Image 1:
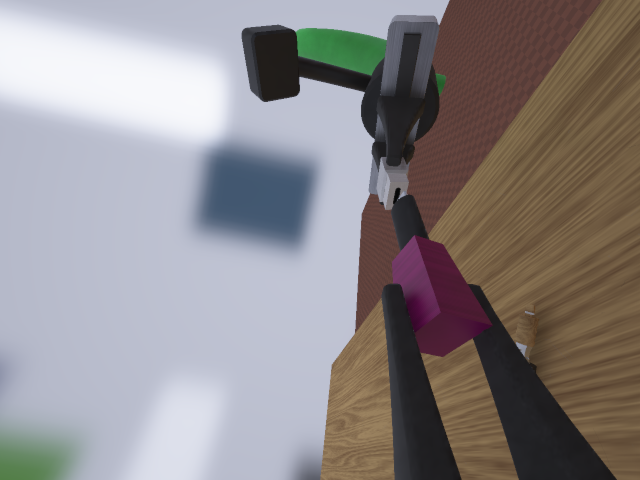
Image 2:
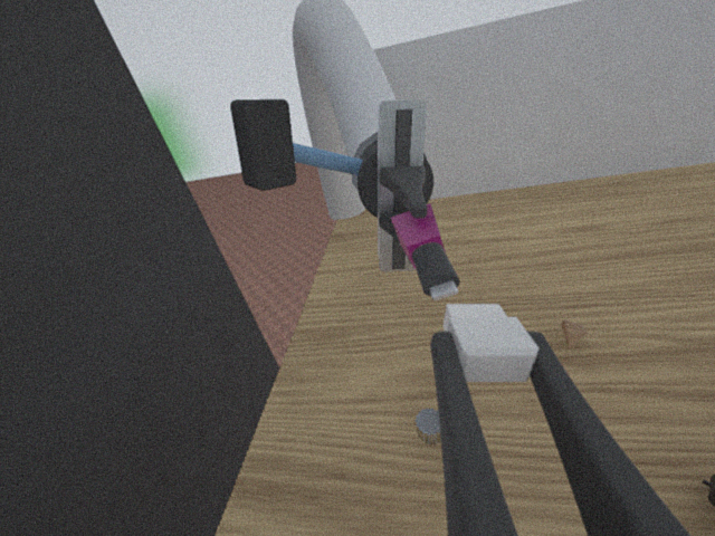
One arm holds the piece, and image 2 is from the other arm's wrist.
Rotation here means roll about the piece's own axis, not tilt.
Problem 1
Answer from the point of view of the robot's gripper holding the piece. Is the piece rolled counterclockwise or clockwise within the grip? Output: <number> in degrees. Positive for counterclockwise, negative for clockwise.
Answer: -20

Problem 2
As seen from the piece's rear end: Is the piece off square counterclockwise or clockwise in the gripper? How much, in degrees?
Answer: clockwise, 20 degrees

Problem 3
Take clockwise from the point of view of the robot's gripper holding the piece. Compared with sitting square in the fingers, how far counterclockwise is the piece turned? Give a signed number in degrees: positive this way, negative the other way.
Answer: -20
